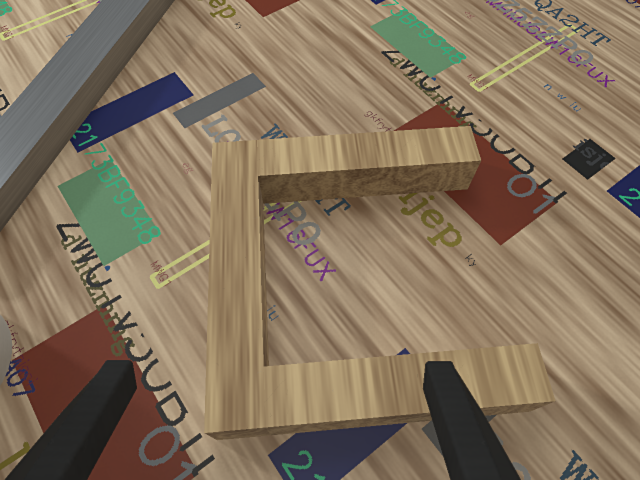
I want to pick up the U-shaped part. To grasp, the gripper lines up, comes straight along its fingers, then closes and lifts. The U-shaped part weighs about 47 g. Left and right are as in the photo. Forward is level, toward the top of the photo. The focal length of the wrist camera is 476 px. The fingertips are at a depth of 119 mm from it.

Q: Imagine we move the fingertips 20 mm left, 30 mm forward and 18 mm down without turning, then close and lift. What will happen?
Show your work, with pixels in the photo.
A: Open fingertips: (110, 290) and (340, 291)
Their height above the table: 17 mm
Way in: clear.
The fingers overlap it by 6 mm from their tips.
Width at the pads: 16 mm
Once gripped, the pads press on it about 5° from head-on.
Weight: about 47 g
Center of mass: (327, 268)
The pads can hold that.
Answer: It's held firmly, and lifts cleanly.
